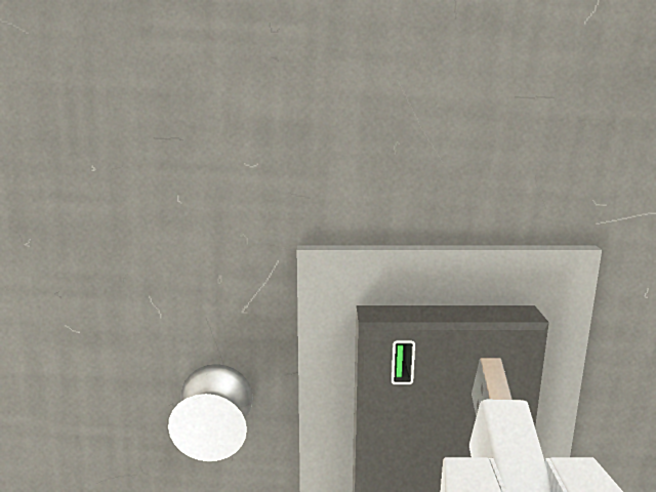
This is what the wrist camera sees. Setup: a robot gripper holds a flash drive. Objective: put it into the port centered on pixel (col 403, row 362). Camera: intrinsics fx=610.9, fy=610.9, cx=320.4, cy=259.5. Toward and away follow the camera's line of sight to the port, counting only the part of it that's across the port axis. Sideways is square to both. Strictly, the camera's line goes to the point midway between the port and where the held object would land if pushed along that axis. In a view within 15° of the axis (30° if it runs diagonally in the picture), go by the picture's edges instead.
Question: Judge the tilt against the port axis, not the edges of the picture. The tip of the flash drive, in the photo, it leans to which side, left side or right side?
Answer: right

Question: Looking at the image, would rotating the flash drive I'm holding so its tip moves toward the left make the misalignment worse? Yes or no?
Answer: No

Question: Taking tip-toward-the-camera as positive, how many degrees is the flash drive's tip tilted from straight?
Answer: 19 degrees

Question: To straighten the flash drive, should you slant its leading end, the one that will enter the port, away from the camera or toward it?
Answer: away

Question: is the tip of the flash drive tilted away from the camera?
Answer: no

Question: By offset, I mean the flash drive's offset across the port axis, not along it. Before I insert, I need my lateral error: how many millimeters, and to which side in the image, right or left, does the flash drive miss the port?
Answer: 18 mm, right

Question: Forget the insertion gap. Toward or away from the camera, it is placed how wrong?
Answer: Too much toward the camera

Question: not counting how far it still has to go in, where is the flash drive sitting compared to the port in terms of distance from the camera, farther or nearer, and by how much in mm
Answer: nearer, 11 mm
